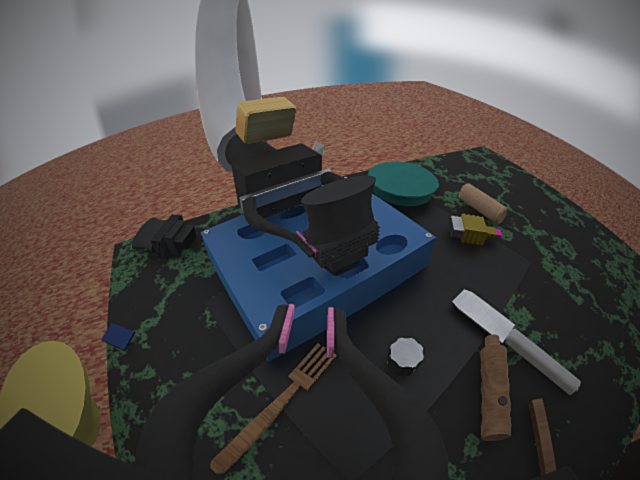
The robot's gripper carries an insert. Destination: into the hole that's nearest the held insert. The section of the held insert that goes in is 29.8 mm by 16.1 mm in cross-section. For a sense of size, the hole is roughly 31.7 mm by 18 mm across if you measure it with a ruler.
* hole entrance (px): [351, 266]
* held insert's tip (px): [342, 265]
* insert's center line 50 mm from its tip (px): [341, 216]
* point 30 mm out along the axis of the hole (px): [353, 239]
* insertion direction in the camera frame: [0.02, 0.76, 0.65]
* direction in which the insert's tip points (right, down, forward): [0.06, 0.75, 0.66]
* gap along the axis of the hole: 4.7 mm
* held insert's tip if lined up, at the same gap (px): [351, 262]
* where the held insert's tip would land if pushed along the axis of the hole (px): [341, 269]
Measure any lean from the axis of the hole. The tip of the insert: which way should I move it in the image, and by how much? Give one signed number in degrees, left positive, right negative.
2°
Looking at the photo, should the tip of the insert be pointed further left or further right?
It should be pointed further left.
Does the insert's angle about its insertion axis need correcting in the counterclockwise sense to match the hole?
Yes.
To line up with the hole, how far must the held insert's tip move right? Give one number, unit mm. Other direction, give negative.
7.8
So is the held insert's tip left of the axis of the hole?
yes
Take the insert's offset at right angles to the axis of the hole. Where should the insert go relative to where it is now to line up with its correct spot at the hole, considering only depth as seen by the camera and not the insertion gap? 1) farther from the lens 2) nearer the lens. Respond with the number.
1
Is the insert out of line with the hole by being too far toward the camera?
Yes
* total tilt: 2°
